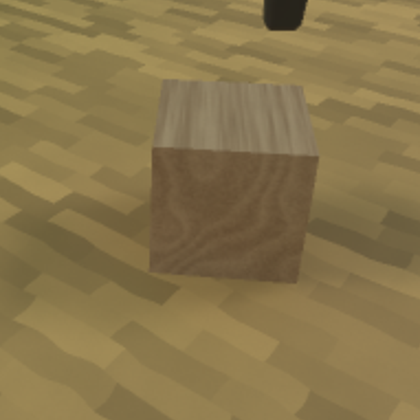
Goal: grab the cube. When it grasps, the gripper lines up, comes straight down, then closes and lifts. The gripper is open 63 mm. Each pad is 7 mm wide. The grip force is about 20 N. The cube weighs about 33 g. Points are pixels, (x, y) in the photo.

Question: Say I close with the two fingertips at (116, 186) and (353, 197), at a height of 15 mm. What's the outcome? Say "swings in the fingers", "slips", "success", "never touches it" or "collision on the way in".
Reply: success
